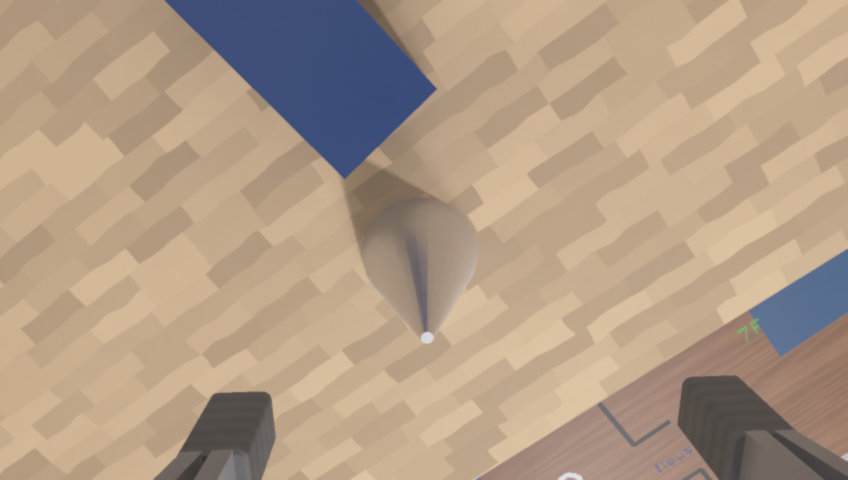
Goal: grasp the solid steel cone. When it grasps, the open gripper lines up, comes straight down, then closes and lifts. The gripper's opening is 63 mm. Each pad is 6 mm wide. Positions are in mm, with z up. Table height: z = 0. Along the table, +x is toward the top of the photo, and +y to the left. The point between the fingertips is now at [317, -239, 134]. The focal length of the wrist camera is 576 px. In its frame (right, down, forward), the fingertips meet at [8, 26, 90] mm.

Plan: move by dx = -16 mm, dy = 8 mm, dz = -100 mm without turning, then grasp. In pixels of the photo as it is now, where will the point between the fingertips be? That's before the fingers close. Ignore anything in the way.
[415, 279]

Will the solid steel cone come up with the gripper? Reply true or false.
true

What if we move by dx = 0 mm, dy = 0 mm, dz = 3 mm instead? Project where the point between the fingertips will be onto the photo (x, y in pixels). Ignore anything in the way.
[480, 420]

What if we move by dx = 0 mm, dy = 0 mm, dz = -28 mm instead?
[461, 329]
